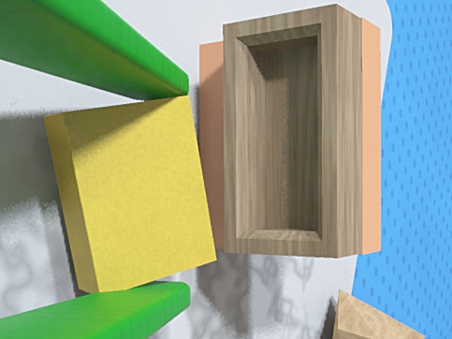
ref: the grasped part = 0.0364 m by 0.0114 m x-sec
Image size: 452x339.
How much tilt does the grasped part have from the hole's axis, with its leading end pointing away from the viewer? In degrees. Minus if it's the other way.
-19

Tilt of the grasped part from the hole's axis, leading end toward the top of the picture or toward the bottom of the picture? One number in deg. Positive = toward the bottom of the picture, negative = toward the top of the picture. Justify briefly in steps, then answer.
Leading end at (190, 179)
20 mm back along its center line: (107, 198)
If it were straight, that would be at (125, 177)
The difference has a component of 24.1 px toward the bottom of the picture
At about 4.96 px/mm, that's 24.1 / 4.96 = 4.9 mm
Its rear end leans asin(4.9 / 20) = 14° that way, so its leading end points toward the top of the picture
Answer: -14

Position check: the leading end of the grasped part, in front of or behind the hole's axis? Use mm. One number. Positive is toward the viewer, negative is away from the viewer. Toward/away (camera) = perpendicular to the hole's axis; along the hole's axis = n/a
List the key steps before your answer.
Leading end at (190, 179), hole at (277, 135)
Gap along the axis ≈ 13.5 mm
Pushed straight in, it lands at (225, 180)
Its miss has a component of 47.6 px away from the viewer
Scale that way ≈ 3.52 px/mm
Offset = 47.6 / 3.52 = 13.5 mm
Answer: -13.5

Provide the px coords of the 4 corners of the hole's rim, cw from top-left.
(242, 44), (313, 33), (314, 232), (243, 230)

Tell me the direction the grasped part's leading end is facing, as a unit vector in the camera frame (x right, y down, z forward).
[0.78, -0.22, 0.59]

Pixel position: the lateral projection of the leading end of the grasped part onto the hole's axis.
(244, 130)
